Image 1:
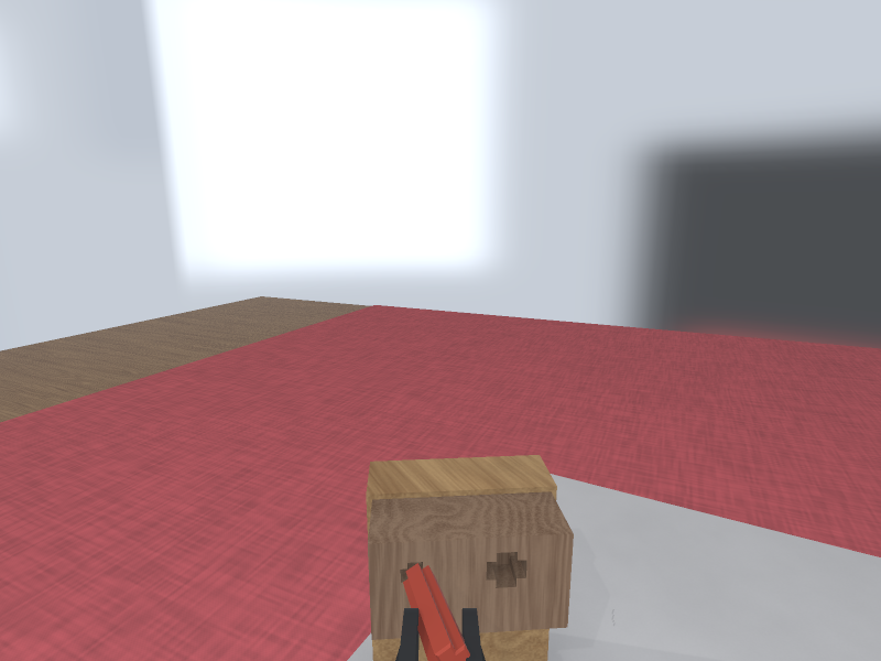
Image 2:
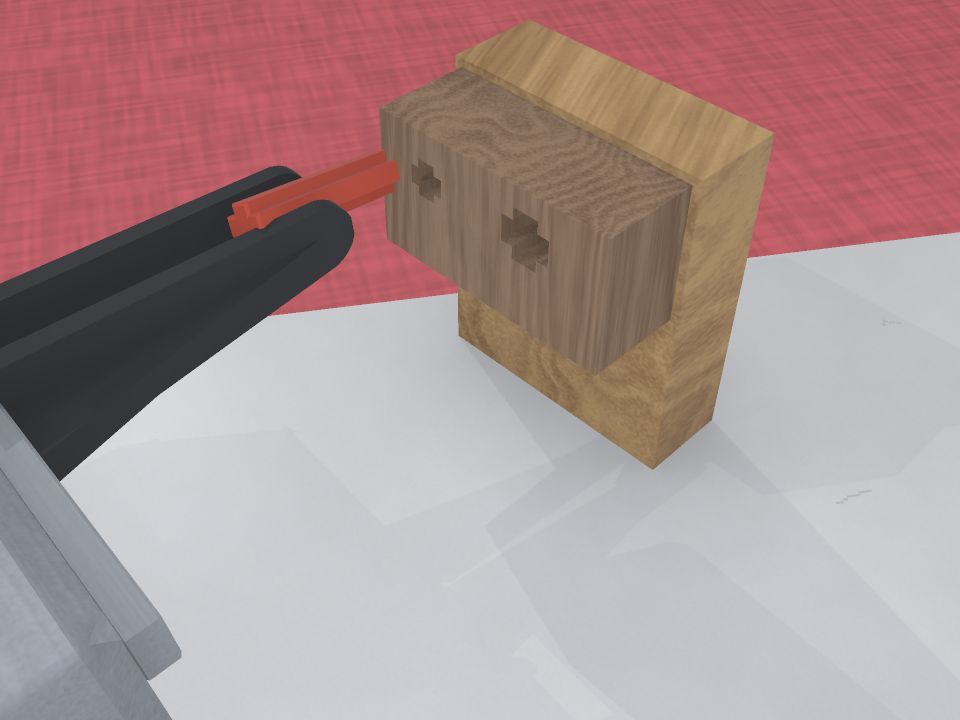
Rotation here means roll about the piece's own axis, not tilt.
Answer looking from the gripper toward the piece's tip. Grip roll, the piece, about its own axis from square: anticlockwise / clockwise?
Anticlockwise
